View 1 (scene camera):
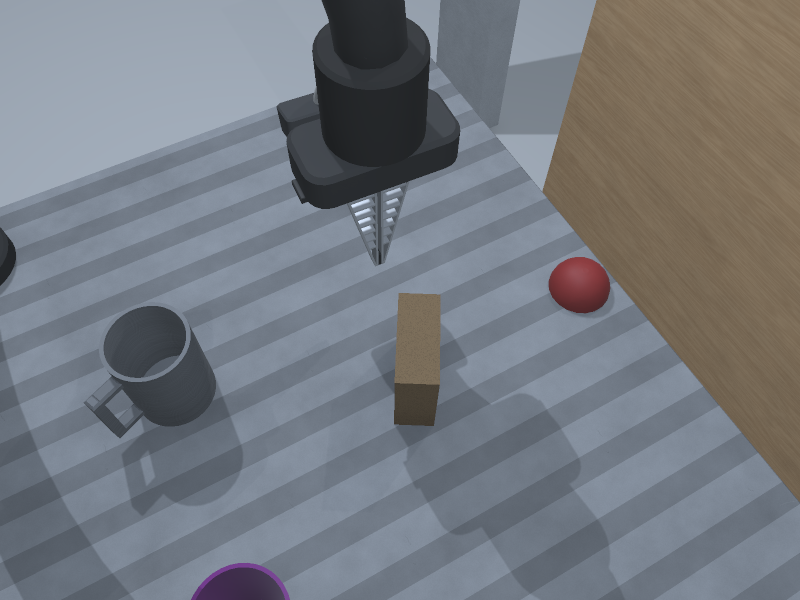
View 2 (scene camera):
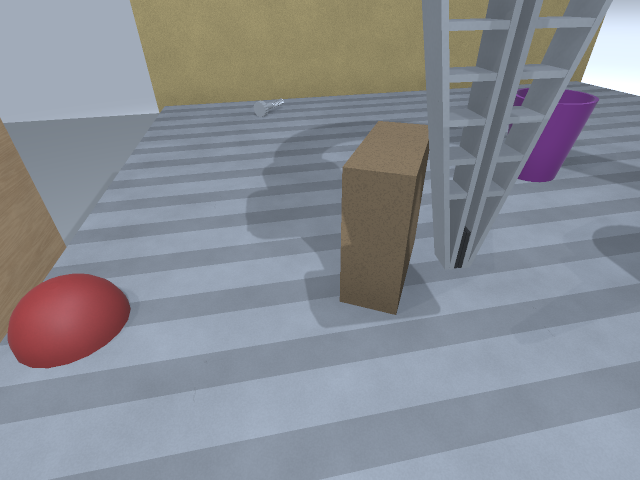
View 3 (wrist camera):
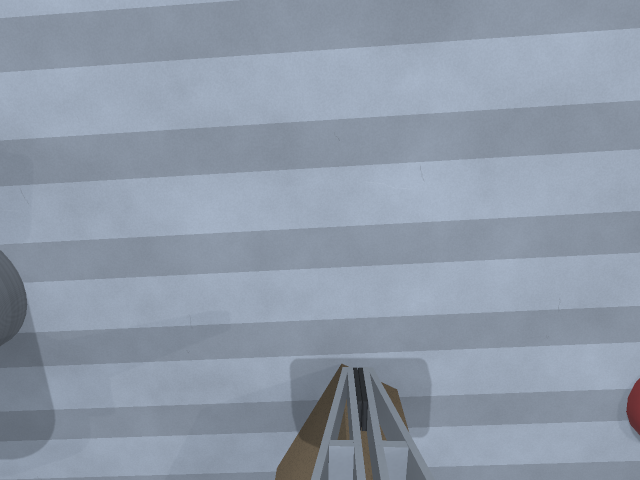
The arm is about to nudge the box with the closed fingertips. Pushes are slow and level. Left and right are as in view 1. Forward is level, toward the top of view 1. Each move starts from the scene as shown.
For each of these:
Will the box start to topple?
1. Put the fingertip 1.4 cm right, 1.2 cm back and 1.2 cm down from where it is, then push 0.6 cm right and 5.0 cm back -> No.
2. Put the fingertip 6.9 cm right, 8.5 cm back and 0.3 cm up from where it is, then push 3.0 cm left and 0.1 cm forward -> Yes.
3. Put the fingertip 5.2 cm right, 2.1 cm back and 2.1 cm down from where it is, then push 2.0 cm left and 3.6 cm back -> No.
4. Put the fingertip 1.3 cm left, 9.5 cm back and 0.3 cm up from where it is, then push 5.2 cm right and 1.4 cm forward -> Yes.
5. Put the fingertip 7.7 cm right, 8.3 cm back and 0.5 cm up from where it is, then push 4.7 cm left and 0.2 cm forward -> Yes.
